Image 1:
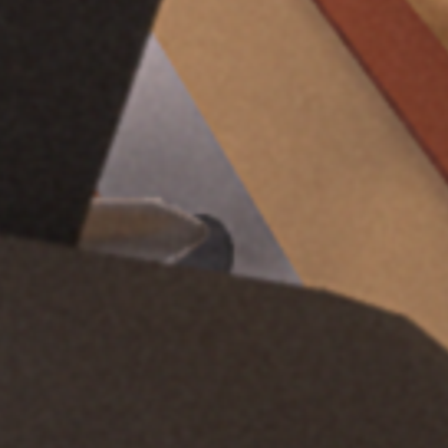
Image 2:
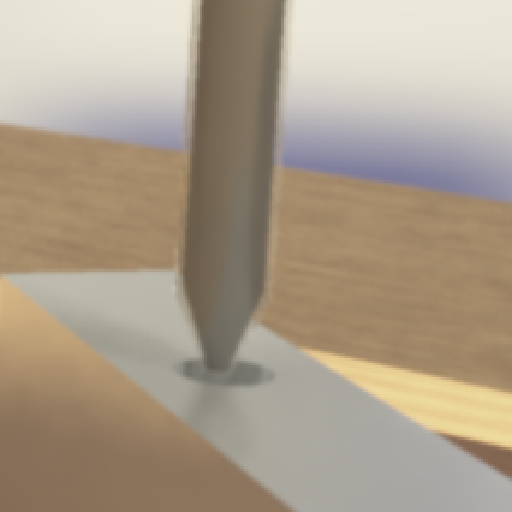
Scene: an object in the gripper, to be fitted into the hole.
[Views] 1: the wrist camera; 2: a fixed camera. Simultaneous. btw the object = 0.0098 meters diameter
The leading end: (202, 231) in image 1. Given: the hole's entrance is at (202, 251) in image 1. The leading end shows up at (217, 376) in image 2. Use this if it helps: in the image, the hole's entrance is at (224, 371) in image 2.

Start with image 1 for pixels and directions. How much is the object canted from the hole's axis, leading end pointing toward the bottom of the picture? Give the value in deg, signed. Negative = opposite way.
0.0
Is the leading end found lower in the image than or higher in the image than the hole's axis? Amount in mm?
3 mm higher
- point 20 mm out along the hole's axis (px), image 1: (89, 256)
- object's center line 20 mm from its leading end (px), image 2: (230, 186)
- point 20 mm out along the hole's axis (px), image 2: (237, 183)
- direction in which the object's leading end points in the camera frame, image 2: [-0.03, 0.98, 0.20]
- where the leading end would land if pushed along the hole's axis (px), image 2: (216, 377)
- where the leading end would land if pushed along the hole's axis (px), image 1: (203, 231)
